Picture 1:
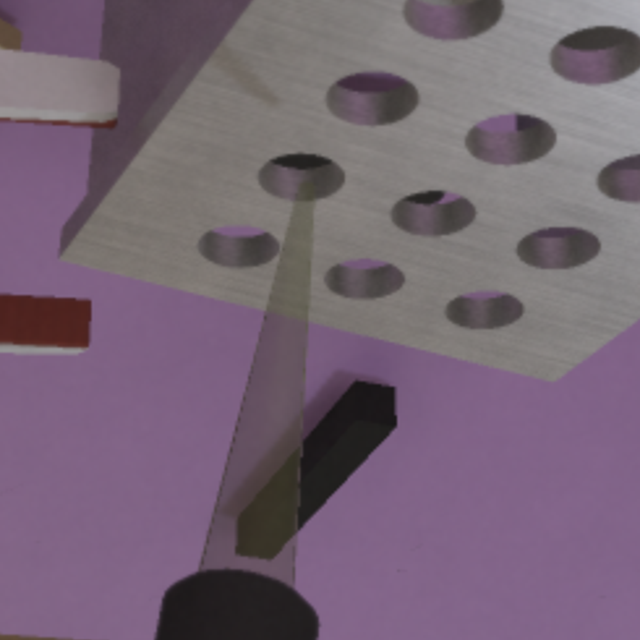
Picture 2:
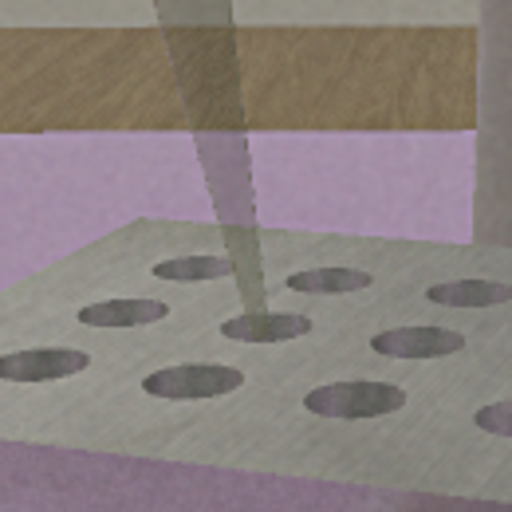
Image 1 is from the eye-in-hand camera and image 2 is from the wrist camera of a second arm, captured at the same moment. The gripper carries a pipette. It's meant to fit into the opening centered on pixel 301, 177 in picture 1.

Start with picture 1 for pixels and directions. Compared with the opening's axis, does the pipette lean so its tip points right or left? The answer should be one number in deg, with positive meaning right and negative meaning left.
7
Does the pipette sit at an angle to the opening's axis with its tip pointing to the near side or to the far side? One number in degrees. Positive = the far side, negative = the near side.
8
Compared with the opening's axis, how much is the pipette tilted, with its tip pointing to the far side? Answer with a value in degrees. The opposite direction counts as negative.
8
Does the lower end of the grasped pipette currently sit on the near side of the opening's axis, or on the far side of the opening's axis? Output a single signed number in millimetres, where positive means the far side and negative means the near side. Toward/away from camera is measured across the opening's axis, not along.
-10
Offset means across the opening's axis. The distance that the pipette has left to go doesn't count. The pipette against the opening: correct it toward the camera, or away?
away
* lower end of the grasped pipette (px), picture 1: (306, 187)
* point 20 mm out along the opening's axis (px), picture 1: (300, 321)
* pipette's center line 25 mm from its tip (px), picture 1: (279, 363)
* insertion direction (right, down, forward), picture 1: [0.03, -0.78, 0.62]
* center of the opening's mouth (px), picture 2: (355, 399)
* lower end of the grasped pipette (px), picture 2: (260, 333)
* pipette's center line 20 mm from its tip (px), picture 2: (223, 153)
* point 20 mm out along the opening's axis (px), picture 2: (350, 213)
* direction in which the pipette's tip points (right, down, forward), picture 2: [0.13, 0.92, 0.38]
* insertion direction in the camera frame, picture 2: [0.01, 0.97, 0.25]
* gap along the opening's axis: 8 mm
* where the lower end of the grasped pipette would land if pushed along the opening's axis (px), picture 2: (263, 402)
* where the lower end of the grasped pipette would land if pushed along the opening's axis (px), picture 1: (306, 134)
